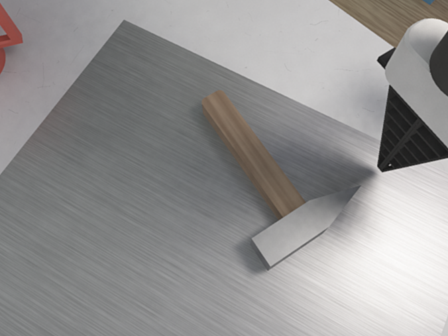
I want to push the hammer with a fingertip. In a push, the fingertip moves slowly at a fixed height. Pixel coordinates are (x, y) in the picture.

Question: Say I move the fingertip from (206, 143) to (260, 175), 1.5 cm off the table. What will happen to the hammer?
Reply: It slides, and turns clockwise by about 10° (seen from above).

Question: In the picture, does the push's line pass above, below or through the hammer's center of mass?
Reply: Above it
